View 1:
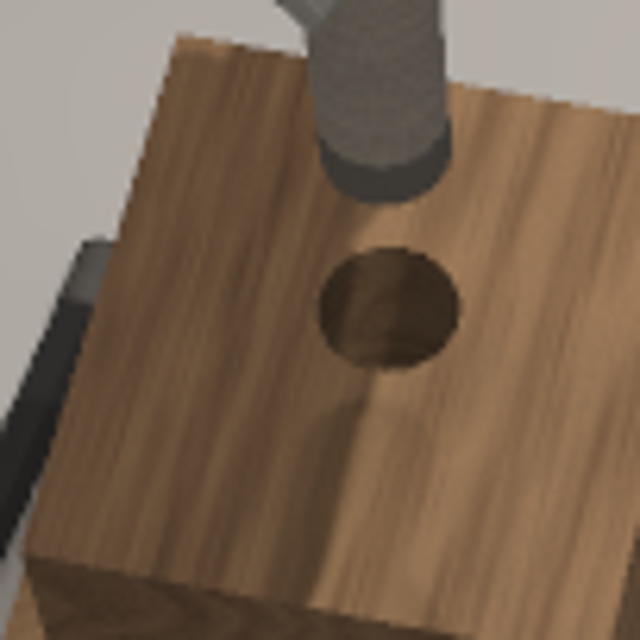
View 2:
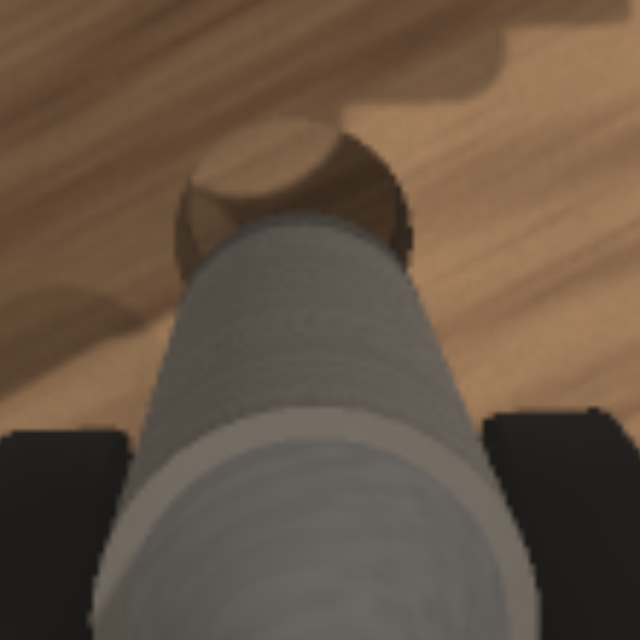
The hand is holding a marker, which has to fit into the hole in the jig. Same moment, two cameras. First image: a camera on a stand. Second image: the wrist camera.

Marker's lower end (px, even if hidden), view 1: [386, 153]
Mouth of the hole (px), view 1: [388, 309]
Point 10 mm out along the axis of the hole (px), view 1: [384, 270]
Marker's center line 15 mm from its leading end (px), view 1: [379, 86]
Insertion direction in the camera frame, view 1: [0.00, 0.42, 0.91]
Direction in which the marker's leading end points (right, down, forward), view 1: [0.00, 0.42, 0.91]
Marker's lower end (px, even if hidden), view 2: [300, 335]
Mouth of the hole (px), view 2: [293, 239]
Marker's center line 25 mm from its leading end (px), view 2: [303, 394]
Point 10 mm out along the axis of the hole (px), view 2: [293, 251]
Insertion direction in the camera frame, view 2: [-0.04, -0.18, 0.98]
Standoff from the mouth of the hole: 40.2 mm
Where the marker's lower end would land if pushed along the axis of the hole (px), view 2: [298, 268]
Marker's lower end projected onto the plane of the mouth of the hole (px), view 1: [404, 317]
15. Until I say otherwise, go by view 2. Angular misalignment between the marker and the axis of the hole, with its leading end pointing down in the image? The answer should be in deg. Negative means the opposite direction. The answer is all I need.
0
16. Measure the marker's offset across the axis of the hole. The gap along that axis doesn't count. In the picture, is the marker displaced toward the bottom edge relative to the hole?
Yes
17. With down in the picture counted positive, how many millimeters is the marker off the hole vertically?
2.5 mm
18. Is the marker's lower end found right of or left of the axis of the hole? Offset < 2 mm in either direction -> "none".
none
